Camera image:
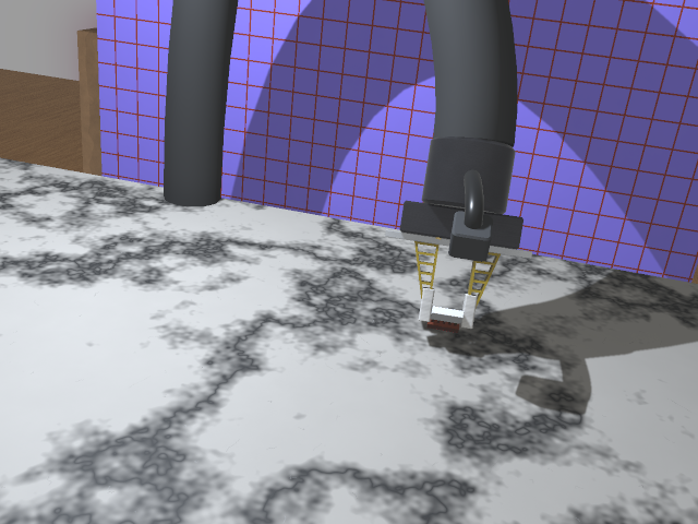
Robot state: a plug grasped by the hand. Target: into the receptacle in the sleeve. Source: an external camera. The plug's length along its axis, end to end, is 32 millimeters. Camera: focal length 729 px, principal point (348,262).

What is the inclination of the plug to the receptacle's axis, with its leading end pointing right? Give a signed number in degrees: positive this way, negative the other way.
-1
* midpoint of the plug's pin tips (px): (444,320)
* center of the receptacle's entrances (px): (444,322)
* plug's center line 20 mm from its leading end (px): (446,315)
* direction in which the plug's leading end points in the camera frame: [0.03, 0.31, 0.95]
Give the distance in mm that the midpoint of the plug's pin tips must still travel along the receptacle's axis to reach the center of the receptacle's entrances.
Hard to tell when looking along the axis: roughly 0 to 63 mm. A side view would settle it.
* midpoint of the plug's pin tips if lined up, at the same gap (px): (444,320)
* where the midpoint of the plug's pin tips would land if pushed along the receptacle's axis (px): (444,322)
